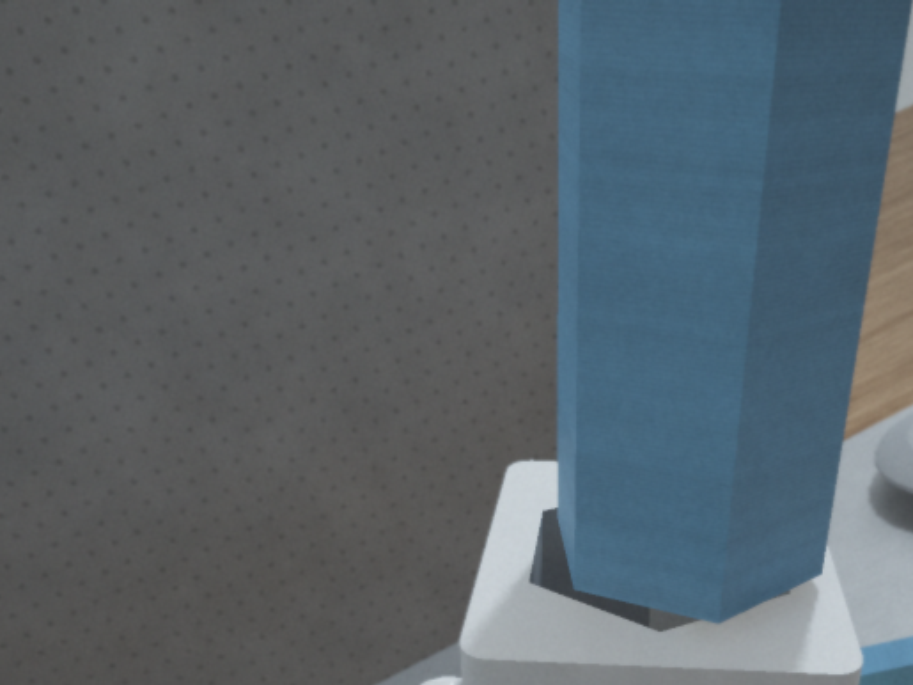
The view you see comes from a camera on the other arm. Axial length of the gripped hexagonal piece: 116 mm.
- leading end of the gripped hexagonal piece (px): [684, 544]
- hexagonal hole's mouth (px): [658, 549]
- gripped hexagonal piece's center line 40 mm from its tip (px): [719, 73]
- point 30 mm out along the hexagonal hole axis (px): [678, 226]
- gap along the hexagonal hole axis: 1.3 mm
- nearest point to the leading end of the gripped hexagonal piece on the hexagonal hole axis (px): [659, 537]
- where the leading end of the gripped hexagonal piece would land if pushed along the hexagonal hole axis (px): [683, 556]

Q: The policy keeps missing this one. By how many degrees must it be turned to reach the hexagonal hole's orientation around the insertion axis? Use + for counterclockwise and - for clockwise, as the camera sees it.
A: -11°

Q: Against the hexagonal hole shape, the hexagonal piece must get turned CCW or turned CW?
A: CW

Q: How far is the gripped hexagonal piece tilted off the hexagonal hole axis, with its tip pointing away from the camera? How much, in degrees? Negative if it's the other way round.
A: 0

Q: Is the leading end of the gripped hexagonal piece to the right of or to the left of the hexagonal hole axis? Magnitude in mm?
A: right, 2.4 mm

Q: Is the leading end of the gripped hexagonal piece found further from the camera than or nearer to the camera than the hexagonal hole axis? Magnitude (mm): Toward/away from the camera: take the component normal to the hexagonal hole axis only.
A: nearer, 1.0 mm

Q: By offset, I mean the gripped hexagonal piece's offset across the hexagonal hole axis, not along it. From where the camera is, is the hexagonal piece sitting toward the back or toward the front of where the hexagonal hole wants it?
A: front
